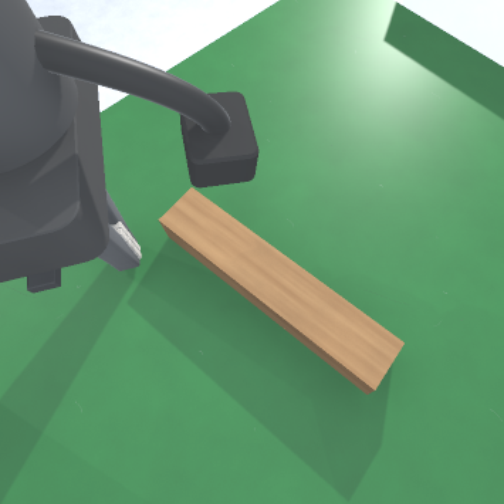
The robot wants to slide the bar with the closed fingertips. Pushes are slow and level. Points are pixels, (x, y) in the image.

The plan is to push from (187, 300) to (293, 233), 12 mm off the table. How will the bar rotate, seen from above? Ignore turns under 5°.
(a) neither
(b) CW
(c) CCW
b
